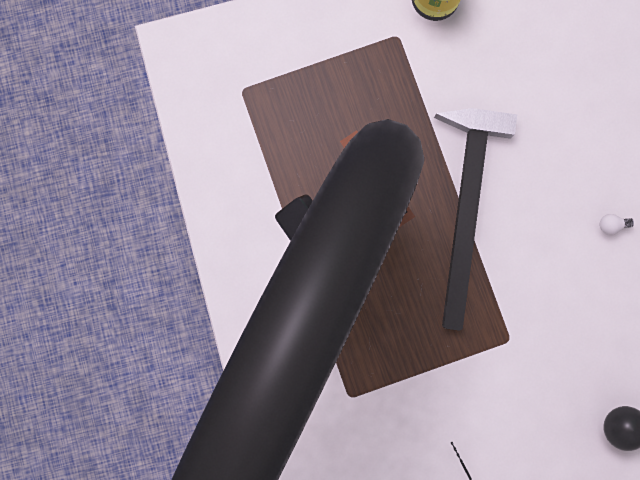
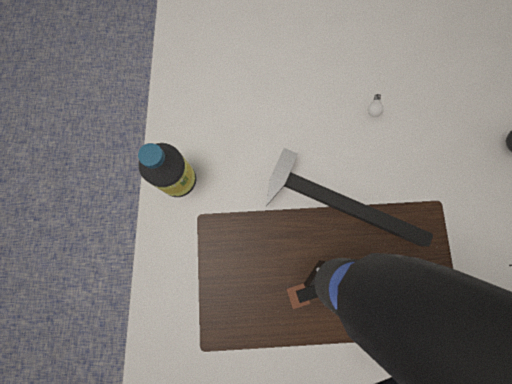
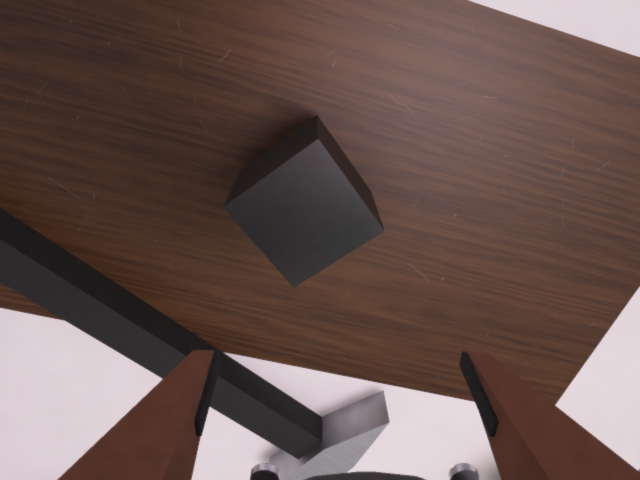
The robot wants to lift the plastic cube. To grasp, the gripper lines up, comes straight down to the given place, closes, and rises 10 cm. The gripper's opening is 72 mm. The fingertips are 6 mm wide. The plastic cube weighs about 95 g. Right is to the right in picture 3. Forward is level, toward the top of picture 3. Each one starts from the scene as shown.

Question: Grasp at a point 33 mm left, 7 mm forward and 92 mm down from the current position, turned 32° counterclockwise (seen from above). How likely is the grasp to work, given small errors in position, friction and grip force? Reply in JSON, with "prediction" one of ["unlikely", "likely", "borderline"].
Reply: {"prediction": "unlikely"}

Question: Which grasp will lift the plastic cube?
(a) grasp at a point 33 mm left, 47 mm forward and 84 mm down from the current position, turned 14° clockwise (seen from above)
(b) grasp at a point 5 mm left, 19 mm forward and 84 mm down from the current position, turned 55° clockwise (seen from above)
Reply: (b)

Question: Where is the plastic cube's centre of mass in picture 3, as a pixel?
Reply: [305, 198]
